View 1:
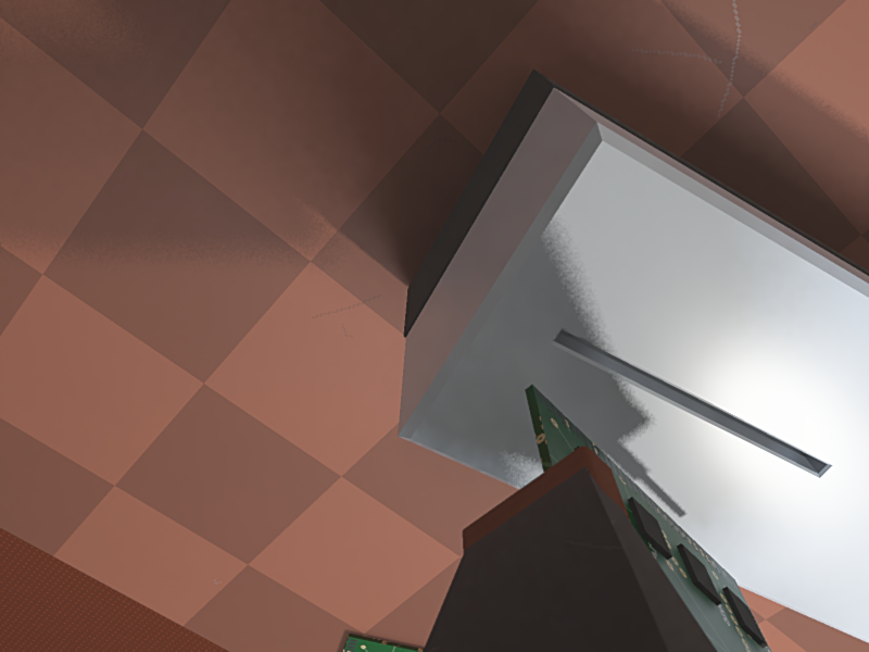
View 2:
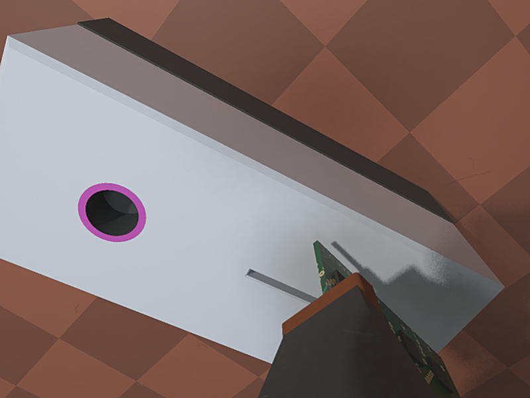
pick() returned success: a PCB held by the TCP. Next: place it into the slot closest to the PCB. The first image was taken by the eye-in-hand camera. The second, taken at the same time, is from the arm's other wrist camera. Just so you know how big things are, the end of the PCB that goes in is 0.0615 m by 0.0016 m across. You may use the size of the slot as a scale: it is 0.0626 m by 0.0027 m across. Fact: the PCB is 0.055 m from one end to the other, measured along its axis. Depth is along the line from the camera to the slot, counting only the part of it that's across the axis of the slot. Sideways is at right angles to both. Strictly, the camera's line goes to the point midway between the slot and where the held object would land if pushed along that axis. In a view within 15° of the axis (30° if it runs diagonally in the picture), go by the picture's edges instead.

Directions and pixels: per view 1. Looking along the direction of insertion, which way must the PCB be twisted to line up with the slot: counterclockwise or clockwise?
counterclockwise
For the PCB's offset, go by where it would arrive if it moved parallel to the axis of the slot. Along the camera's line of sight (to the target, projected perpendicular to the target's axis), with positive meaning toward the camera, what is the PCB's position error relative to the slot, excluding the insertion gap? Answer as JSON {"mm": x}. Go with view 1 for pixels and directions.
{"mm": -3}
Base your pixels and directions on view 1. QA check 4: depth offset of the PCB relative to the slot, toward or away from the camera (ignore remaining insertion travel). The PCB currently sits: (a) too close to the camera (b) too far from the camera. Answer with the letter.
b
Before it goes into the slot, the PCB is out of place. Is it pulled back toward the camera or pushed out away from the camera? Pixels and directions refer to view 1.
Pushed out
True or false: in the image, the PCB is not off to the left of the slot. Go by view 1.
False
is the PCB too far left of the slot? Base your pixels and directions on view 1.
yes
